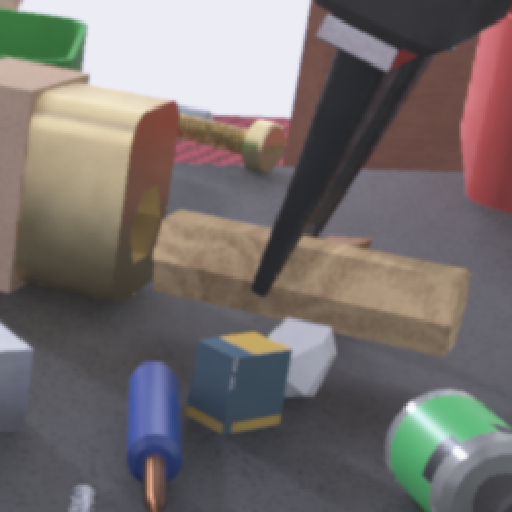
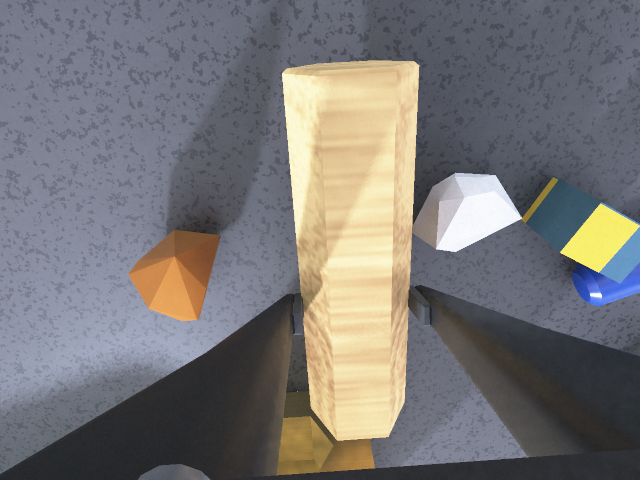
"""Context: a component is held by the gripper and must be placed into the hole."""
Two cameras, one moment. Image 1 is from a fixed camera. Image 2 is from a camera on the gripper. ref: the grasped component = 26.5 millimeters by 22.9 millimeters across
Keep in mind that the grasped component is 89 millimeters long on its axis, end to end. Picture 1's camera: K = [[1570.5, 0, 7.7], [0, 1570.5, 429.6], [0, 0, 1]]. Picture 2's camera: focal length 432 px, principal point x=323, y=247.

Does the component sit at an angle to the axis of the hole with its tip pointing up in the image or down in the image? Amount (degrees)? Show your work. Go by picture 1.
Tip at x=165, y=249
50 mm back along its center line: x=324, y=284
If it were straight, that would be at x=324, y=284
The difference has a component of 0.0 px up in the image
At about 3.43 px/mm, that's 0.0 / 3.43 = 0.0 mm
Its rear end leans asin(0.0 / 50) = 0° that way
Final answer: 0°
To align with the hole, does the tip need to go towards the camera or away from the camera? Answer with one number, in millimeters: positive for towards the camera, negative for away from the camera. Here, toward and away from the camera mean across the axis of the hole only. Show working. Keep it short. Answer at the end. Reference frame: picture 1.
Picture 1: tip at x=165, y=249, hole at x=145, y=224
Picture 2: tip at x=357, y=406, hole at x=288, y=448
Let g be the gap along the axis, d the offset away from picture 1's camera, and s the offset downward in picture 1
s ≈ 6.1 mm
In picture 1 it looks 7.5 mm out along the axis: 0.95 g + 0.3 d = 7.5
In picture 2 it looks 20.7 mm across the axis (right is positive): -0.92 d + 0.4 s = 20.7
Solving: g = 14.2 mm, d = -19.8 mm
Final answer: -19.8
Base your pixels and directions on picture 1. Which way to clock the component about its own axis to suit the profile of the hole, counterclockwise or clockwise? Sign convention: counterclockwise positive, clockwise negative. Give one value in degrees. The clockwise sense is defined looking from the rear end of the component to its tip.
0
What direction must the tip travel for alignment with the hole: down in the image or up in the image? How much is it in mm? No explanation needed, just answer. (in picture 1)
6.1 mm up
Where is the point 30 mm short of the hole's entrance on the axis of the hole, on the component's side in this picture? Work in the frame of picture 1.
x=234, y=244
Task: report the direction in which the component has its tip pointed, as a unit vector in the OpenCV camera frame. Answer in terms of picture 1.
[-0.90, -0.25, 0.35]
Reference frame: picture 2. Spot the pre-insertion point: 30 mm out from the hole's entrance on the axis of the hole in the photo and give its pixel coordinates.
x=278, y=370
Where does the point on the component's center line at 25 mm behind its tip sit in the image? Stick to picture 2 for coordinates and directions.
x=356, y=335
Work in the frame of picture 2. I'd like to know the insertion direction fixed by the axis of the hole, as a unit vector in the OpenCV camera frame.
[0.05, 0.90, 0.44]
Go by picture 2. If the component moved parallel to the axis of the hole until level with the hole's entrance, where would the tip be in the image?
x=358, y=442
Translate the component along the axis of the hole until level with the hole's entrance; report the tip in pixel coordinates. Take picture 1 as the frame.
x=121, y=239
